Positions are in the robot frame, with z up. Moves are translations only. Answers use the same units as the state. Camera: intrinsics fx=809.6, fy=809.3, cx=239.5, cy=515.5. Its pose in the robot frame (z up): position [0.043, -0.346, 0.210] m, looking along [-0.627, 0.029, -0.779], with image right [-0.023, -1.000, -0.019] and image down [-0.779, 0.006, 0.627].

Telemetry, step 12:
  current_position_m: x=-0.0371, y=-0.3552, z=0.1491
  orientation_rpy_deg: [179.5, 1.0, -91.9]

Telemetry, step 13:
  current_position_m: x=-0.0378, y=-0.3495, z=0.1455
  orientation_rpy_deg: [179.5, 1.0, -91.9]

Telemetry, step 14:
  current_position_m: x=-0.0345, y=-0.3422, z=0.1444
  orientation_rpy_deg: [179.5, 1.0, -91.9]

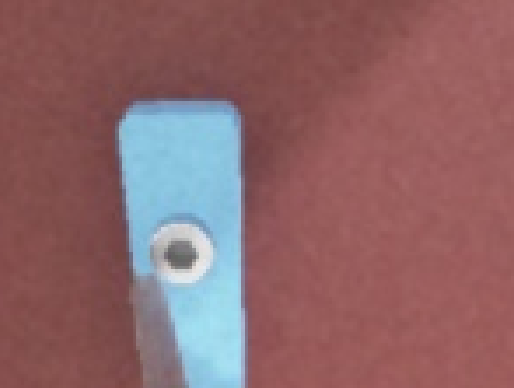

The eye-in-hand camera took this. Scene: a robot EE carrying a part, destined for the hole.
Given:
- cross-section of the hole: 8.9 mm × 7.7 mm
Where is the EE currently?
x=-0.0345, y=-0.3422, z=0.1444

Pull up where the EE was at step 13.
x=-0.0378, y=-0.3495, z=0.1455

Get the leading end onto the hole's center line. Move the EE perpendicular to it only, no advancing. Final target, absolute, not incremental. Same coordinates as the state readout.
x=-0.0299, y=-0.3500, z=0.1444
